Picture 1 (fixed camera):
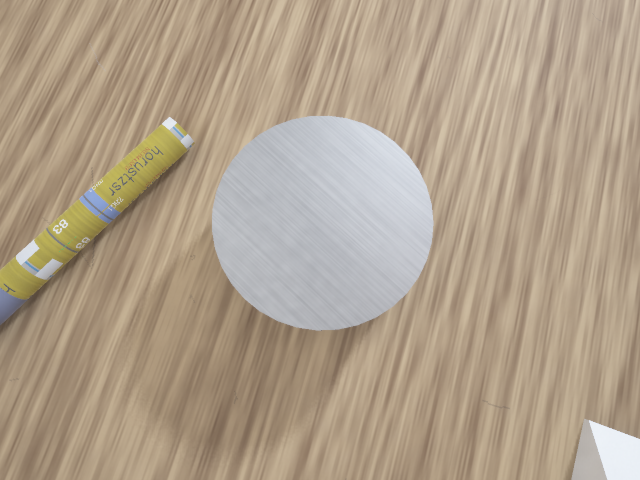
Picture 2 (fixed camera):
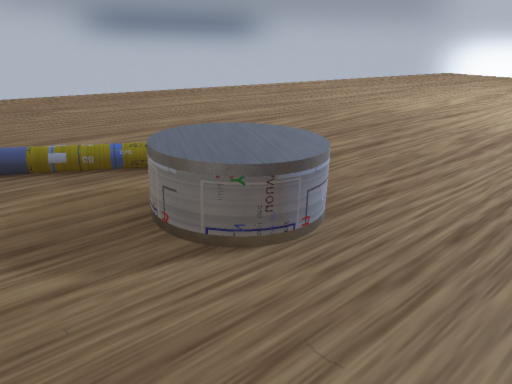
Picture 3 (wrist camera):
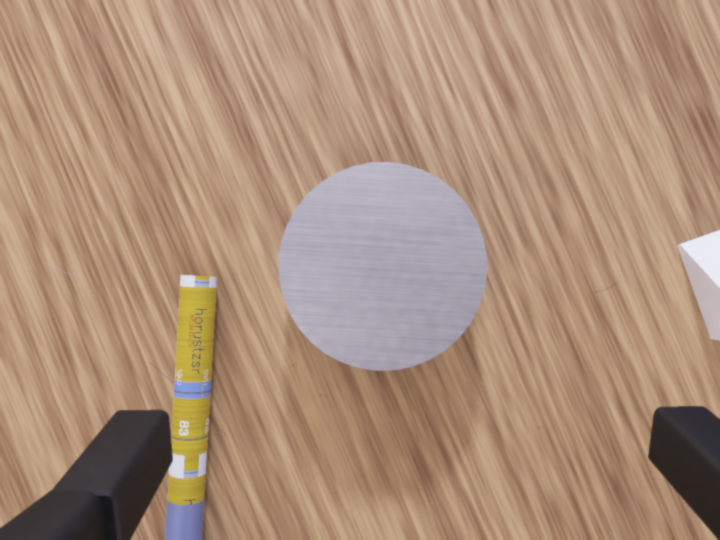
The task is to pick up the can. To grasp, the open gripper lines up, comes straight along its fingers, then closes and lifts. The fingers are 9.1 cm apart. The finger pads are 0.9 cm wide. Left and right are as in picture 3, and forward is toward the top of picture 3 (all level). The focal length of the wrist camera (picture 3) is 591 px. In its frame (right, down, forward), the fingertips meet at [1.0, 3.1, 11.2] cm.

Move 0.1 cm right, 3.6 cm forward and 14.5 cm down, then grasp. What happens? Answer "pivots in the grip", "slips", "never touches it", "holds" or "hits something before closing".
holds

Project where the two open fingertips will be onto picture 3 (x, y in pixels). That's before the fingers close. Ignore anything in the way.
[278, 264] and [487, 263]

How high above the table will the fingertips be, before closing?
1.8 cm
